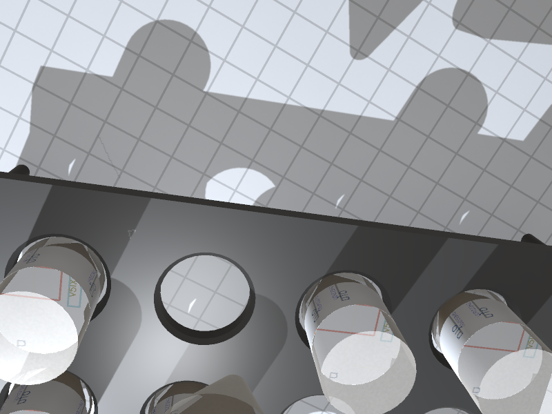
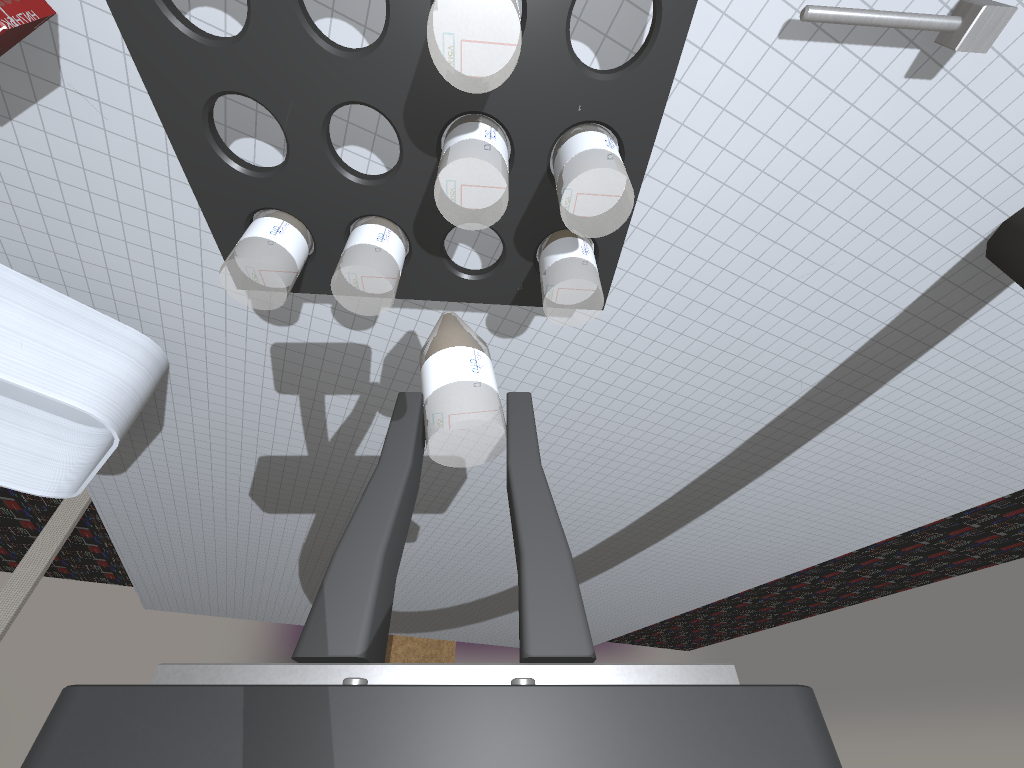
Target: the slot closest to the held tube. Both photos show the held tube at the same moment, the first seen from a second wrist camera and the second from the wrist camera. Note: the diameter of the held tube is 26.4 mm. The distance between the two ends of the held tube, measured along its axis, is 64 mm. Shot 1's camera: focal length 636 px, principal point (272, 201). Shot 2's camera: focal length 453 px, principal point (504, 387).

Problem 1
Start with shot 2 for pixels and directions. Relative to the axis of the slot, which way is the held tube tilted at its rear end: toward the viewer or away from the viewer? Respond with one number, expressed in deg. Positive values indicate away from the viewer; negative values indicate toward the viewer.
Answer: -2
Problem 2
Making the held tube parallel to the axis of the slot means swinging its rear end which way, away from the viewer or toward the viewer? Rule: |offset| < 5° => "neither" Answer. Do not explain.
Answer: neither
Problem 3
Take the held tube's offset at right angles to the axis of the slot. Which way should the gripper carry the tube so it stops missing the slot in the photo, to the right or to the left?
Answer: It should carry it to the right.
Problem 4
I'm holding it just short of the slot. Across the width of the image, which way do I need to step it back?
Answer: To the right.
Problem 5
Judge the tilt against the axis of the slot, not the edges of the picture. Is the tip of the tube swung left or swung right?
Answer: It's swung left.
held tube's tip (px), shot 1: (233, 386)
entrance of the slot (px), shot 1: (204, 299)
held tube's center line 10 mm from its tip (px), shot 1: (226, 410)
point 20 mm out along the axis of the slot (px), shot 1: (203, 330)
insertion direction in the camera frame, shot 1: [-0.08, -0.28, 0.96]
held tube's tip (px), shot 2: (448, 317)
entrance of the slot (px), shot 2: (473, 252)
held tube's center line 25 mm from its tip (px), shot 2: (455, 359)
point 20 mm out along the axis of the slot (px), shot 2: (471, 277)
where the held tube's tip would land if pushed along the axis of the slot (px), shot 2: (456, 251)
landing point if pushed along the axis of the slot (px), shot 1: (230, 301)
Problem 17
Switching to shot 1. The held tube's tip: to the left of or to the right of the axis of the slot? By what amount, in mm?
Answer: 8 mm right
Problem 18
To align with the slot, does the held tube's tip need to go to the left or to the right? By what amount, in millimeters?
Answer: 8 mm left
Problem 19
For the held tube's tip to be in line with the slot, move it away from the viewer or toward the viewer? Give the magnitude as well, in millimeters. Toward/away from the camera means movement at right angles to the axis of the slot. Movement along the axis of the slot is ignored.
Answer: 1 mm toward
